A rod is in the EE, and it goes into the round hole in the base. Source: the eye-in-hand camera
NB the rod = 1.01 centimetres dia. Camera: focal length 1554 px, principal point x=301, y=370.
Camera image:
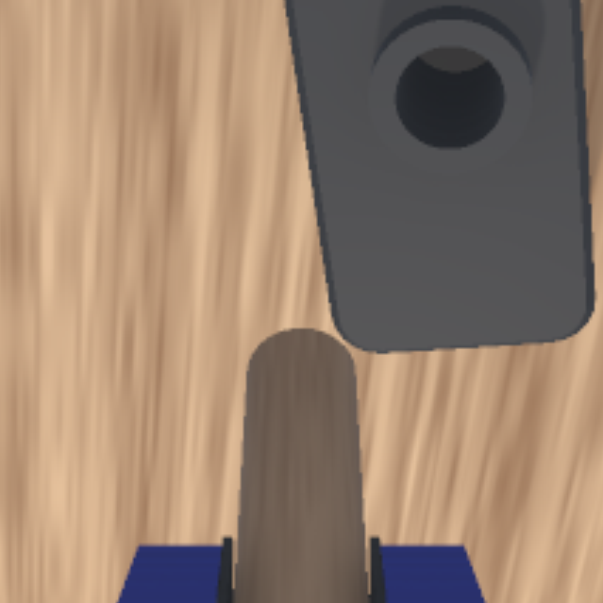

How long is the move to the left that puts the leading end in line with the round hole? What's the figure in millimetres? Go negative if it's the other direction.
-10.5
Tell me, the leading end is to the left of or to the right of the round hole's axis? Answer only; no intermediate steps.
Left
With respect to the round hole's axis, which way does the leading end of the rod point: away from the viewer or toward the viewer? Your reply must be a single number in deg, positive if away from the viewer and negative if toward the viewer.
1
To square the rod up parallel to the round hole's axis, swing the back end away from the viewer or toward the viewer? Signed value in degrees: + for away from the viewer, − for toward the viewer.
1
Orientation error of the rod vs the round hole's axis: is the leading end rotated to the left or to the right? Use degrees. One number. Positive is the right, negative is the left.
-6
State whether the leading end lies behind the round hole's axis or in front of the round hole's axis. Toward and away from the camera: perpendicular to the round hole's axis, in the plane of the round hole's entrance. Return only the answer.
Behind
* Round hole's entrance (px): x=449, y=98
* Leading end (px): x=301, y=375
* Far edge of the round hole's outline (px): x=441, y=148
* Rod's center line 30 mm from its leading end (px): x=301, y=582
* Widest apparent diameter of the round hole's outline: 110 px
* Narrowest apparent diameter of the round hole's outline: 102 px
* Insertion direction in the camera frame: [0.11, -0.52, 0.85]
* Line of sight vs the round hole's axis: 22°
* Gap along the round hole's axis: 35.6 mm
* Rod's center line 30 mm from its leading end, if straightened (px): x=258, y=582
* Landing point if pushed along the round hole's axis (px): x=336, y=208
